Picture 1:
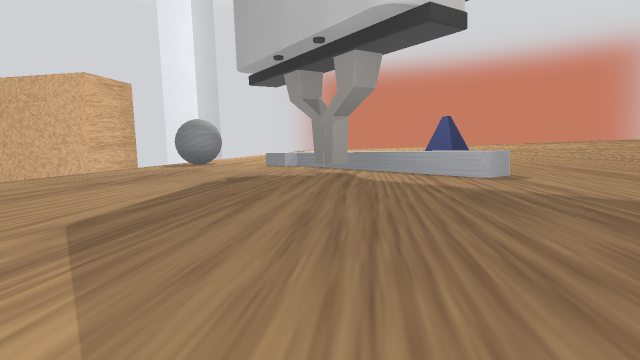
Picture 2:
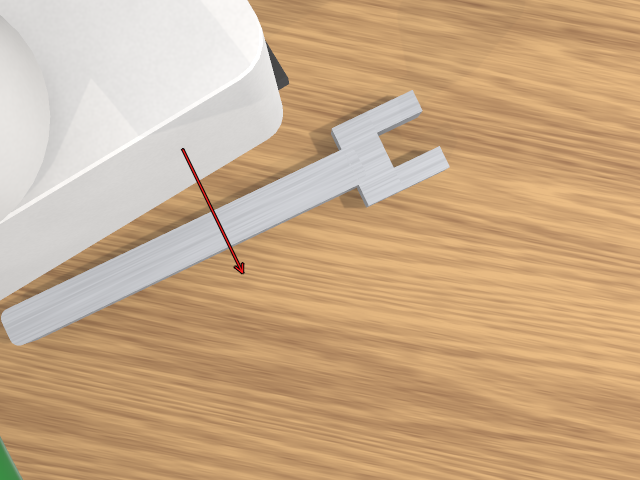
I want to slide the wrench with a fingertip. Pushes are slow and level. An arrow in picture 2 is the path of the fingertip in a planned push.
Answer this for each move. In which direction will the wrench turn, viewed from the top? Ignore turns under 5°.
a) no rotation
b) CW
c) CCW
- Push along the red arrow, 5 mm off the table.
c
